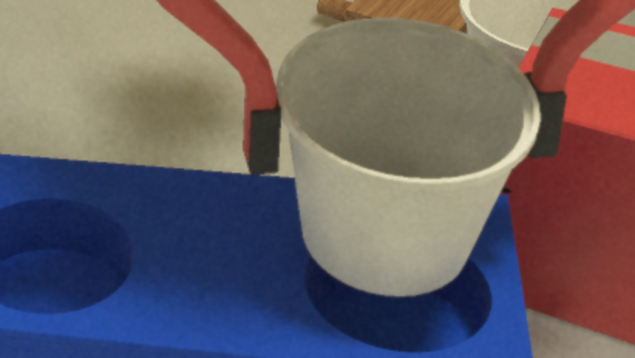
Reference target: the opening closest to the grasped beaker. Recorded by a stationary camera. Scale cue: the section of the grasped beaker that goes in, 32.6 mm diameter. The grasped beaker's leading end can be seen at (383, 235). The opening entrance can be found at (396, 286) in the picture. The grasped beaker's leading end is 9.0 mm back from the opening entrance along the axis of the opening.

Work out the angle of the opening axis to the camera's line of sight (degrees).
47.9
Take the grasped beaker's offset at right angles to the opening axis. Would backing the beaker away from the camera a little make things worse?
Yes
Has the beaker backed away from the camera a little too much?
Yes
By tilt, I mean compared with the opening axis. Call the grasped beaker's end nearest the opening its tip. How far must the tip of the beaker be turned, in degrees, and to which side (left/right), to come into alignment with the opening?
2.1 degrees, right
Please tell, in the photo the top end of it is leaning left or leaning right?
right
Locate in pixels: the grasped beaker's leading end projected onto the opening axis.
(400, 253)
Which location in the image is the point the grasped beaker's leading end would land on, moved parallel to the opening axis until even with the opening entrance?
(380, 268)
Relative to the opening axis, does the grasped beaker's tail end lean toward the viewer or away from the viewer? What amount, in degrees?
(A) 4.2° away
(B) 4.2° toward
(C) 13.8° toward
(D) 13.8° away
B
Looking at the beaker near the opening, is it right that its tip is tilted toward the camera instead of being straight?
No
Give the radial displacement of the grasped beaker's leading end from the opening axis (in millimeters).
5.8
